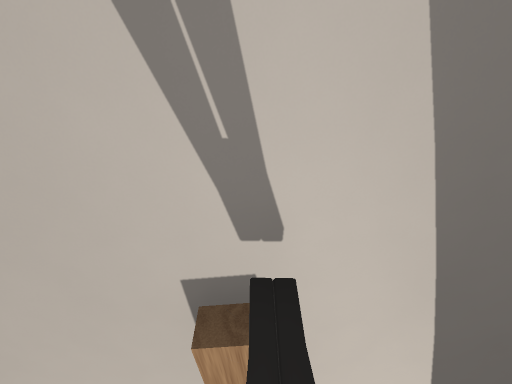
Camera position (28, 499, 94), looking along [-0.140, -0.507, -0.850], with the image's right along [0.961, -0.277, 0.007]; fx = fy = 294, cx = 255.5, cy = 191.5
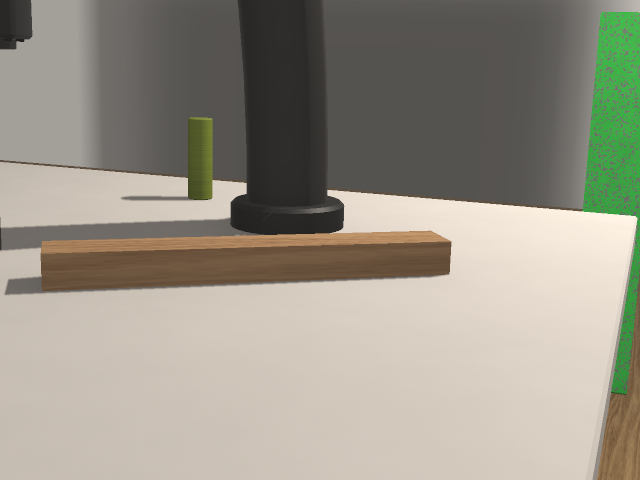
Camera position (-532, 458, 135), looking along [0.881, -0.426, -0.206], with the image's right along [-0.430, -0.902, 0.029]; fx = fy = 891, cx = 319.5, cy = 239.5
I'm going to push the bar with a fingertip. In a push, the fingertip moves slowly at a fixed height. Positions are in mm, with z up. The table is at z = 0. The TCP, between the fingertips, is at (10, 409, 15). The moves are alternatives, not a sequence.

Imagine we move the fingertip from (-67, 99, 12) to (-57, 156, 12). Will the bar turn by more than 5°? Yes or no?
No

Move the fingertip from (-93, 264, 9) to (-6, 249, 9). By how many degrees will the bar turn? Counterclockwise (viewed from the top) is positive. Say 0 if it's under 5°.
27

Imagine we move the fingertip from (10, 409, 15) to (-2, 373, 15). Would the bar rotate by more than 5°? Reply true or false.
false

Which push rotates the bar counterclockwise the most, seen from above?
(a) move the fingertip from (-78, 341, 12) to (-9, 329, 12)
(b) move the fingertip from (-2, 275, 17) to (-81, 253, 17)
(b)
